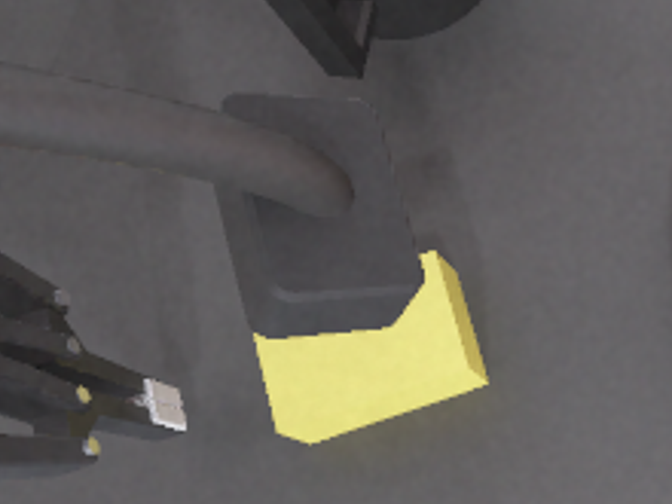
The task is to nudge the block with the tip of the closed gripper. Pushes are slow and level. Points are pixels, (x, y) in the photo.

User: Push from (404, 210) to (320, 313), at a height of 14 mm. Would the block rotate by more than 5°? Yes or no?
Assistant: Yes
